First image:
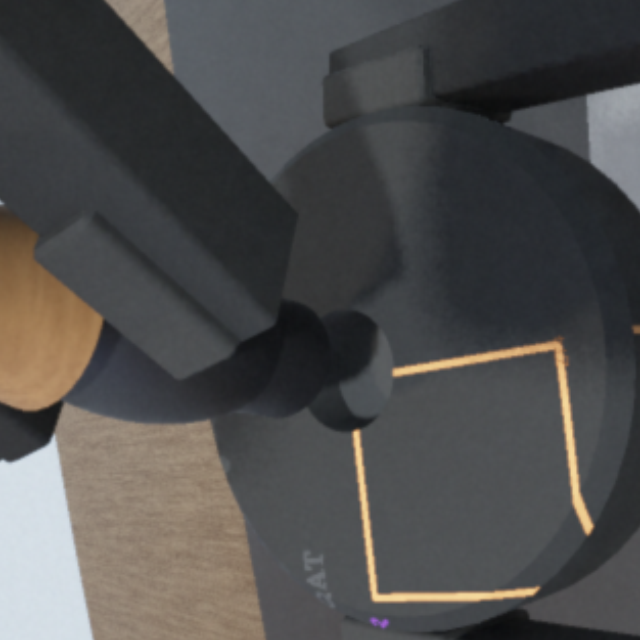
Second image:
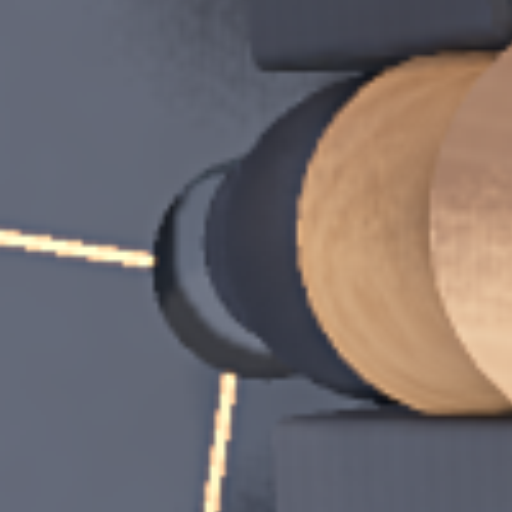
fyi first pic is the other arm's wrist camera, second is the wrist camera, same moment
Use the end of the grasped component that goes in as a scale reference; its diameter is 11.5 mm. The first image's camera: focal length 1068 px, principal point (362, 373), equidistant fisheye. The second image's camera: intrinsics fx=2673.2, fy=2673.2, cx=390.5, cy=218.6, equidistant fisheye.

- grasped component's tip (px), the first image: (285, 359)
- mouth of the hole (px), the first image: (344, 370)
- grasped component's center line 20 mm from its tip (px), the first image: (136, 328)
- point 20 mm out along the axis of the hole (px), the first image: (201, 372)
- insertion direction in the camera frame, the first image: [0.62, -0.01, 0.79]
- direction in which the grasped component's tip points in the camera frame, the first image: [0.57, 0.12, 0.82]
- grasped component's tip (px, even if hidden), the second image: (307, 242)
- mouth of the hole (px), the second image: (264, 267)
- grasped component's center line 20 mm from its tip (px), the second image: (410, 236)
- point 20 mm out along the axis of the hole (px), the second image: (312, 226)
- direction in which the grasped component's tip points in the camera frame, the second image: [-0.27, 0.02, 0.96]
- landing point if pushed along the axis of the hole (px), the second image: (288, 258)
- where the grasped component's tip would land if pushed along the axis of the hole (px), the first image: (337, 359)

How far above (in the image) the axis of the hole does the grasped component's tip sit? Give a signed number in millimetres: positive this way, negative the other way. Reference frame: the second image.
0.5

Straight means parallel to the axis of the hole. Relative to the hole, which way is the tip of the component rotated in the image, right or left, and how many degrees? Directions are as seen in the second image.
Left, 6 degrees

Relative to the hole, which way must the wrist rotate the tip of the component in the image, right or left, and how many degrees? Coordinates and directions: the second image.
Right, 6 degrees

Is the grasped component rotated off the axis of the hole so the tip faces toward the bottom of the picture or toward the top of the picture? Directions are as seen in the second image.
up

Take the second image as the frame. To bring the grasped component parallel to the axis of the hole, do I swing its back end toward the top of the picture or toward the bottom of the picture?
up

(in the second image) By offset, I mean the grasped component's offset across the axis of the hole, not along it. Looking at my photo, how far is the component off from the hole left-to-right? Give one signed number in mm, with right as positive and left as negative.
+1.3 mm

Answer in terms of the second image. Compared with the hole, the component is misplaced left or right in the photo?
Right

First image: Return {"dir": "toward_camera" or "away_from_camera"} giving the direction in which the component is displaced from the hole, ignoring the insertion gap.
{"dir": "away_from_camera"}

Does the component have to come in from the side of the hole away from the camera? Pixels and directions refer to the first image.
Yes
